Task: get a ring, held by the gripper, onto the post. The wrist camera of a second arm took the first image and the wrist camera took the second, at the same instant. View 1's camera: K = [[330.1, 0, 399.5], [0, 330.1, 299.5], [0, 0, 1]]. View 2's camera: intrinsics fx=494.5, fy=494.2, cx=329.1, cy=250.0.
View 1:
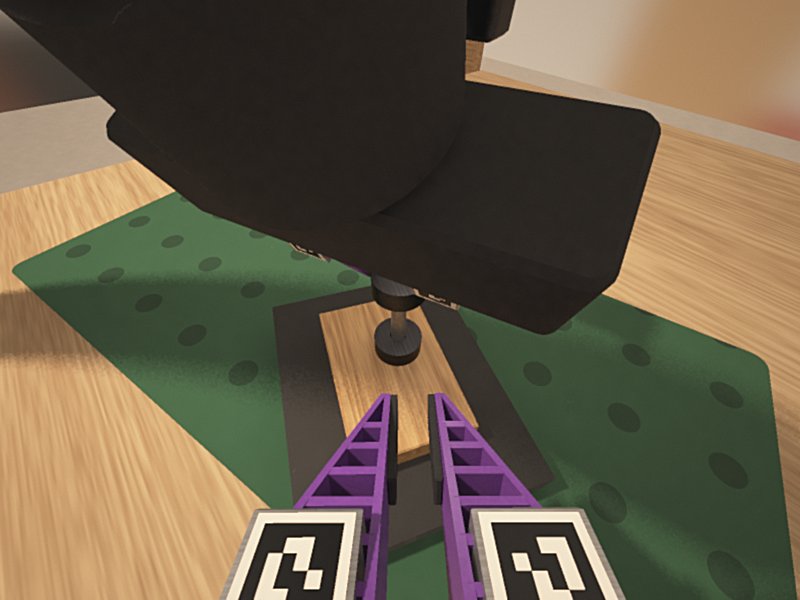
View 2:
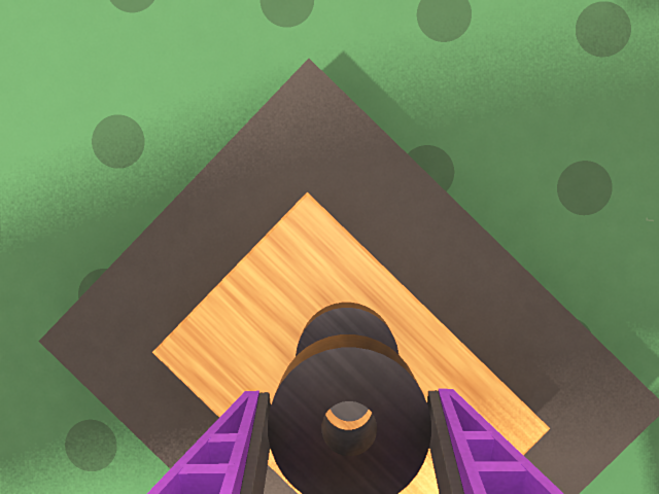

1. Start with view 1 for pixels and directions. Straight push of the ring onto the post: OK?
Yes. It's lined up and straight, so guide it straight on.
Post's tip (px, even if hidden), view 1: (399, 296)
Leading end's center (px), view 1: (399, 291)
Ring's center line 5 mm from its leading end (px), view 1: (399, 284)
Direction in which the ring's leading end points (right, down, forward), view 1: [-0.03, 0.67, 0.74]
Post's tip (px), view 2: (349, 400)
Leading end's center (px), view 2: (348, 405)
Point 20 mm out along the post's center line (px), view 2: (351, 441)
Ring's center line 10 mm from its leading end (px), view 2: (349, 425)
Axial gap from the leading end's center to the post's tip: 3.6 mm
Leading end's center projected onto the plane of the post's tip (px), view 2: (347, 399)
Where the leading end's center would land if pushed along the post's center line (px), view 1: (399, 295)

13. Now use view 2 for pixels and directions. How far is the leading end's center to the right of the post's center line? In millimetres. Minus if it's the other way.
-0.3
